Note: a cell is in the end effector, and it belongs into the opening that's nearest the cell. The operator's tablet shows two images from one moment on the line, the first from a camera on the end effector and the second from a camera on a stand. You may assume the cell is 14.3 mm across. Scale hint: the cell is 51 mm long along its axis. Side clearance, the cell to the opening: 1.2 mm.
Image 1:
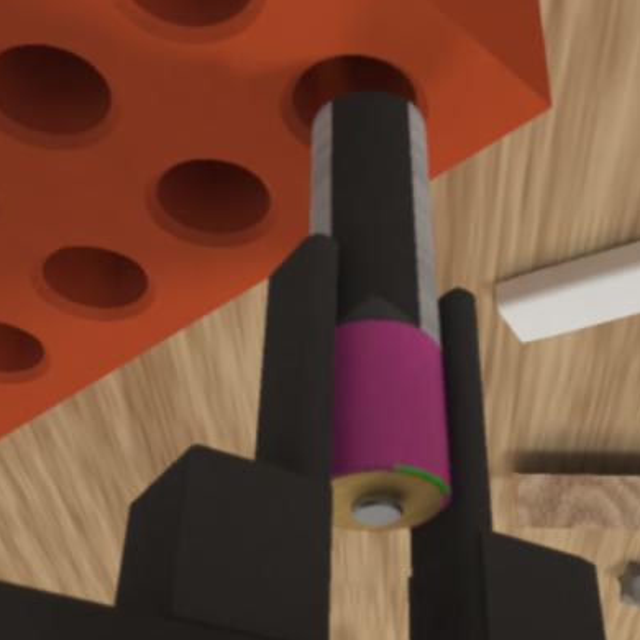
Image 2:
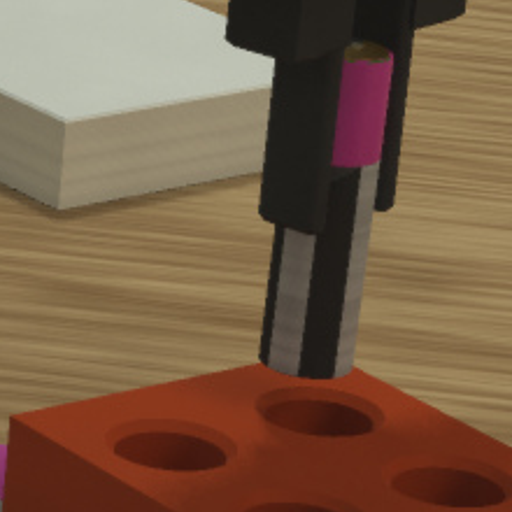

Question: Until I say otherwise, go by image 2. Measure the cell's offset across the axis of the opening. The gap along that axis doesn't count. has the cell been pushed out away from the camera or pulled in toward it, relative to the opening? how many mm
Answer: pushed out away from the camera, 2.2 mm
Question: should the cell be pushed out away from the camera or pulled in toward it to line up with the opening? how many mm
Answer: pulled in toward the camera, 2.2 mm
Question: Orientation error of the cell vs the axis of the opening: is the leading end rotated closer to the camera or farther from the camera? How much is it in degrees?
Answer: 2.5 deg closer
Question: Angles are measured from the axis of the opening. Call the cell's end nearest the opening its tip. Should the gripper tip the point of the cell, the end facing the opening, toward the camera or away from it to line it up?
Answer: Away from it
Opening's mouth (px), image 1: (354,109)
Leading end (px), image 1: (368,128)
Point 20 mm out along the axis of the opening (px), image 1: (348,225)
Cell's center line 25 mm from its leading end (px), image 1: (372,290)
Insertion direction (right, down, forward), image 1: [0.03, -0.72, 0.70]
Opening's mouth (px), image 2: (319,411)
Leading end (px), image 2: (305,364)
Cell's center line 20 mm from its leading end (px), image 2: (321,239)
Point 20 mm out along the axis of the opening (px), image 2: (333,288)
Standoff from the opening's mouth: 6.4 mm
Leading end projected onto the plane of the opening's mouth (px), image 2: (300,403)
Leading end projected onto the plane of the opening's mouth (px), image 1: (370,93)
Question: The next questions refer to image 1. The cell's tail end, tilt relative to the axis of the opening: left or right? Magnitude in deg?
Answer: 2.6 deg right
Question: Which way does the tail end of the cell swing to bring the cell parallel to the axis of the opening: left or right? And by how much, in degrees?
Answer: 2.6 deg left
